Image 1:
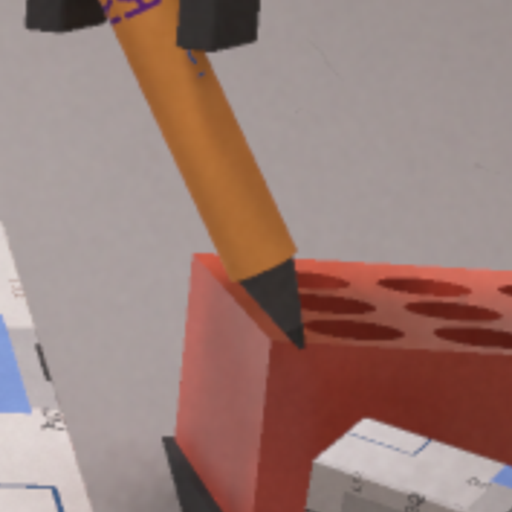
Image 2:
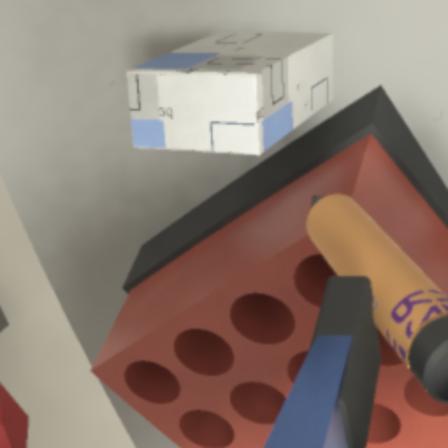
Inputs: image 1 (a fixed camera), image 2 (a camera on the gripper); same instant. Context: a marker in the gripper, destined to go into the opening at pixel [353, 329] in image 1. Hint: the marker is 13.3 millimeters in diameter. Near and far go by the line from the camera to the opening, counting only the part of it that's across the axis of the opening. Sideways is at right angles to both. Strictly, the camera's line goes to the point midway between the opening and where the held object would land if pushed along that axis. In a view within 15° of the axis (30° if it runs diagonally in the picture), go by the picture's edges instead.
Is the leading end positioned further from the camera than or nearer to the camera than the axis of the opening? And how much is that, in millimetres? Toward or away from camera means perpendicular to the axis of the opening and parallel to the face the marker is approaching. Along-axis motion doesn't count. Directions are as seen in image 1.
Nearer, 25.2 mm
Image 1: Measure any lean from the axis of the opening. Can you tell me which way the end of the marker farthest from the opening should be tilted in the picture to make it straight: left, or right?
Right
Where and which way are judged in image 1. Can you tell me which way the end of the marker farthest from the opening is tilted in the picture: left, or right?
Left
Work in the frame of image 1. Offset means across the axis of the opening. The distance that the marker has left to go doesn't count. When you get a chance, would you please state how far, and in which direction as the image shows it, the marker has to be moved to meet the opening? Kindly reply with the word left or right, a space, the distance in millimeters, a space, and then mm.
right 8.9 mm
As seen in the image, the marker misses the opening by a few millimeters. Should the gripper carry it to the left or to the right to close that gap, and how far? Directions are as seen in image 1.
To the right, 8.9 mm
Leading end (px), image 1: (302, 348)
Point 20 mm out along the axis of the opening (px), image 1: (364, 226)
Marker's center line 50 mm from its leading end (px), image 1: (187, 102)
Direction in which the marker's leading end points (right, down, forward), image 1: [0.44, 0.90, 0.06]
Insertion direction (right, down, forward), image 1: [-0.05, 0.98, 0.21]
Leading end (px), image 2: (314, 197)
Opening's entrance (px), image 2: (328, 282)
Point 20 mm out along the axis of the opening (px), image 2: (315, 332)
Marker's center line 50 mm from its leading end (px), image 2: (384, 280)
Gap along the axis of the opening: 0.5 mm
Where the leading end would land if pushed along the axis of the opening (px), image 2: (314, 196)
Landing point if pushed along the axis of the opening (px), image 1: (302, 350)
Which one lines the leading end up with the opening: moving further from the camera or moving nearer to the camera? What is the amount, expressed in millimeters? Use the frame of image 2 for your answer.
Further, 24.8 mm
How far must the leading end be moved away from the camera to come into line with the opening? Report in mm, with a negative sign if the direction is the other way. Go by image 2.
24.8
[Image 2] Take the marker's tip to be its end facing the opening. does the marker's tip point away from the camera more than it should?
yes
